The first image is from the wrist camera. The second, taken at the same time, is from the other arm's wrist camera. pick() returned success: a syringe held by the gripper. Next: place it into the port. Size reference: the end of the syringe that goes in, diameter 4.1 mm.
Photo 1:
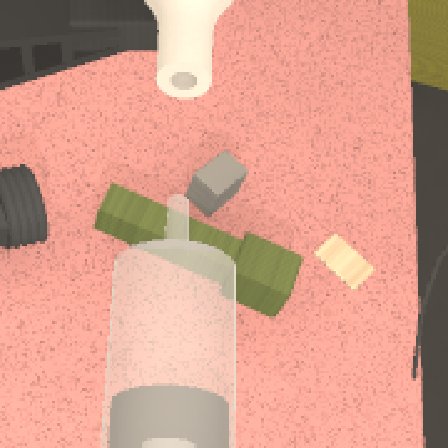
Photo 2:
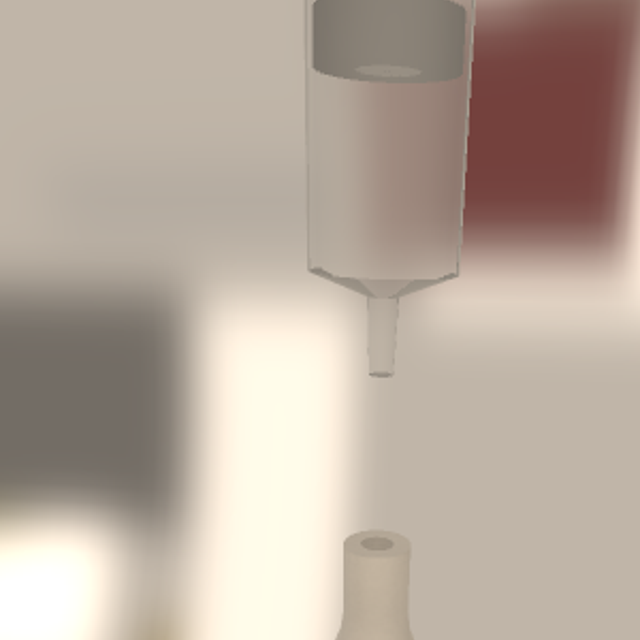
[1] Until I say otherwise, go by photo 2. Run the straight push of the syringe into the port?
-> Yes. It's lined up and straight, so slide it straight in.
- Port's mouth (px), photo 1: x=183, y=80
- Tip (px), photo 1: x=178, y=199
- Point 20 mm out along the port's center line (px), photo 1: x=179, y=175
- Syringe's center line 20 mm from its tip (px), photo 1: x=174, y=310
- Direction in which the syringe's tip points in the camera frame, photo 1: [0.01, -0.90, 0.43]
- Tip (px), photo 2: x=381, y=374
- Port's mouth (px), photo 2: x=377, y=543
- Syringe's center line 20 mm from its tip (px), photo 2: x=384, y=213
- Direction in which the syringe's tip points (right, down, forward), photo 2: [-0.03, 0.93, 0.36]
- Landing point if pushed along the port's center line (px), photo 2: x=377, y=543
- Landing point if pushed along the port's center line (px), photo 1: x=183, y=80

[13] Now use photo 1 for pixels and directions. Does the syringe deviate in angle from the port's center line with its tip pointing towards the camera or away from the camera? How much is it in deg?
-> 0.0°
